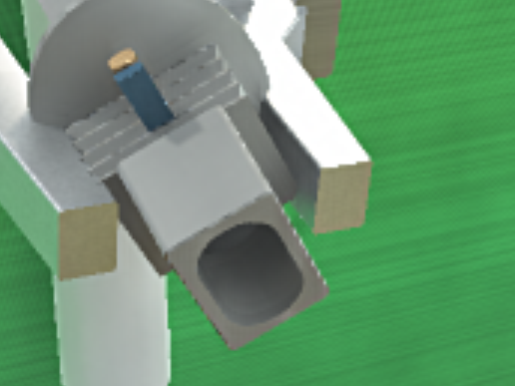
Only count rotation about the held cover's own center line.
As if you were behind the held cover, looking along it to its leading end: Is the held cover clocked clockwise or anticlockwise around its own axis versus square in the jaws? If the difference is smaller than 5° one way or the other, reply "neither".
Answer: Clockwise

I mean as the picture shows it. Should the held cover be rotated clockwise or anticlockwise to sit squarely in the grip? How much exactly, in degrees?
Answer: 30° clockwise

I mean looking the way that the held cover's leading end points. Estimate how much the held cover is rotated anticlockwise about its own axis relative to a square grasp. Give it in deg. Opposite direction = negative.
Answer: -30

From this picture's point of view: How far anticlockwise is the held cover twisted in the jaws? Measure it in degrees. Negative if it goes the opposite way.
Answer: 30
